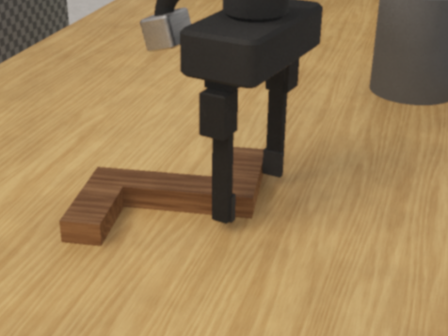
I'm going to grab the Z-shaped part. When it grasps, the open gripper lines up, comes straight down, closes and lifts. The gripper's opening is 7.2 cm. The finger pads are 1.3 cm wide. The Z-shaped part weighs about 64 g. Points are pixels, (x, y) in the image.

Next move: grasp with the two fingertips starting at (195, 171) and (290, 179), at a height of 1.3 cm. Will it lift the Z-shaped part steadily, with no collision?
Yes
